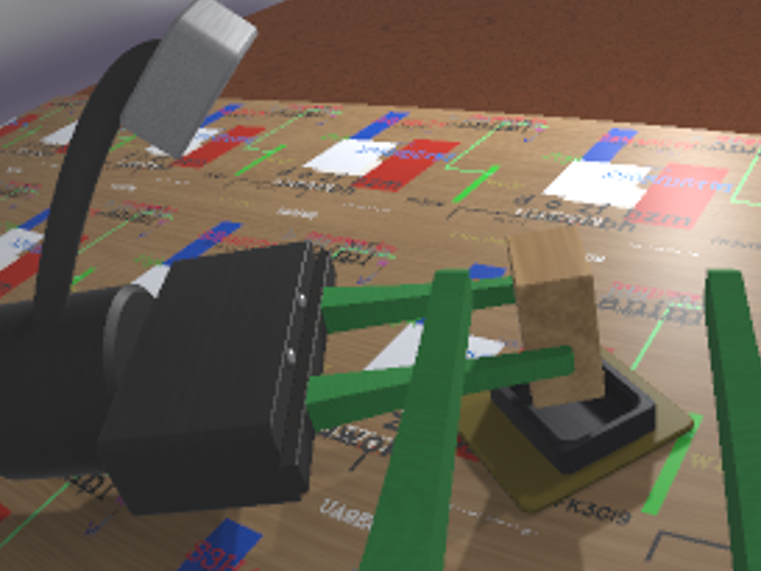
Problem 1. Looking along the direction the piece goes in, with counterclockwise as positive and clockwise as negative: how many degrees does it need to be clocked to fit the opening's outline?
24°
